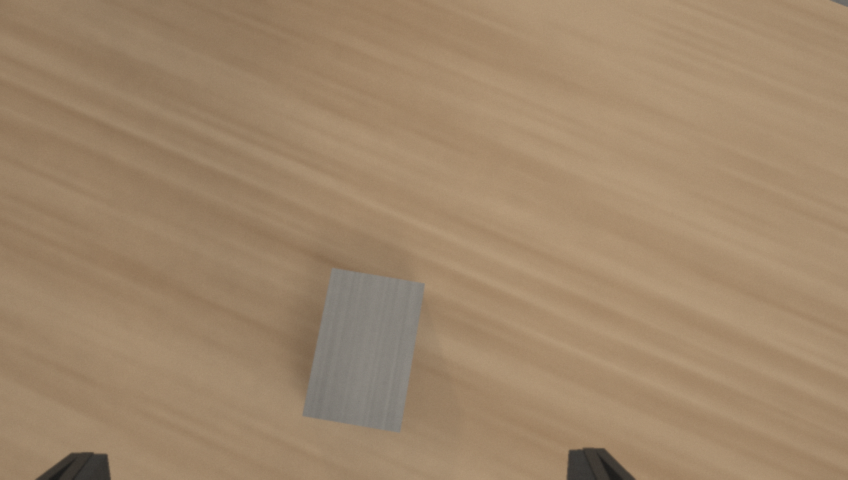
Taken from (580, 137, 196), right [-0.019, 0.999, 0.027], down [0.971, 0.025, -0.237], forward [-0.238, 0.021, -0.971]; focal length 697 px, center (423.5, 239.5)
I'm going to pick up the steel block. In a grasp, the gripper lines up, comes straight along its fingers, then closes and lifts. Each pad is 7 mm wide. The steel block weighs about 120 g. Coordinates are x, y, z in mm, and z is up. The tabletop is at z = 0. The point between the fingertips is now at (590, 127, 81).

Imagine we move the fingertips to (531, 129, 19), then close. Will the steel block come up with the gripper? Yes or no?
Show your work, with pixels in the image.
Open fingertips: (243, 215) and (513, 215)
Their height above the table: 19 mm
Way in: clear.
Between the pads: nothing. They close 9 mm to the side of it.
Answer: No

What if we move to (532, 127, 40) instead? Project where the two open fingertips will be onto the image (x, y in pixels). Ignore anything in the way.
(215, 194) and (519, 195)
